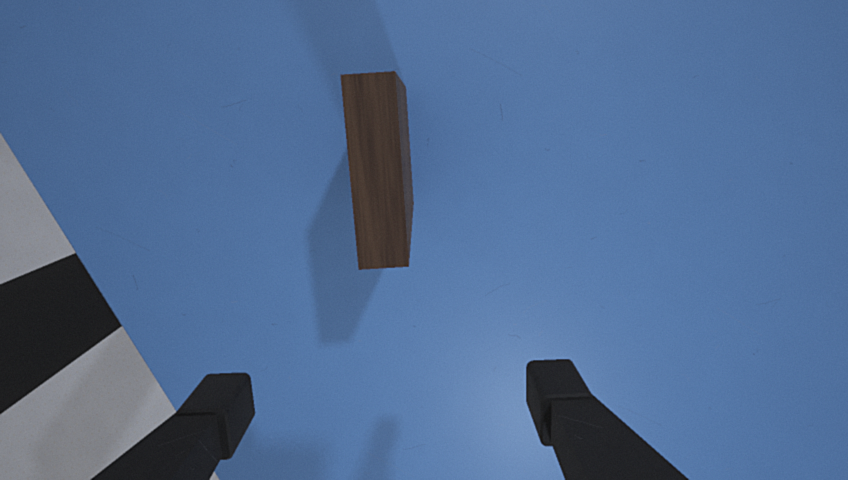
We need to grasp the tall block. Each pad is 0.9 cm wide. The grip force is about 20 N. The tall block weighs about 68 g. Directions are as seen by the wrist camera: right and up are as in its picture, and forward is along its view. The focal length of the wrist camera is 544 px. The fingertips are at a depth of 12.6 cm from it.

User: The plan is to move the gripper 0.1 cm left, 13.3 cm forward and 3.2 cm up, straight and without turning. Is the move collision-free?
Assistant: Yes.

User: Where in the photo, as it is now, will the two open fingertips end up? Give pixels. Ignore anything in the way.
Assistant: (339, 248) and (471, 242)

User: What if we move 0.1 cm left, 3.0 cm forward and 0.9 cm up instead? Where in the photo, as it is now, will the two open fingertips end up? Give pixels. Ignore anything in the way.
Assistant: (283, 333) and (502, 324)

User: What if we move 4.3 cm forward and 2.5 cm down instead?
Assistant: (297, 435) and (499, 427)

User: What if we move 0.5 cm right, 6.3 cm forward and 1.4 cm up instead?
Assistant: (323, 301) and (504, 294)

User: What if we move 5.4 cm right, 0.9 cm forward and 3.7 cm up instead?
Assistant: (482, 236) and (736, 225)

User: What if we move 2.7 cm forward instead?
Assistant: (283, 366) and (508, 357)

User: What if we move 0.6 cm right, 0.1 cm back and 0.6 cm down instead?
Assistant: (279, 420) and (554, 408)

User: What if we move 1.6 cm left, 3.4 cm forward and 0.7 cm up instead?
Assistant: (234, 337) and (448, 328)
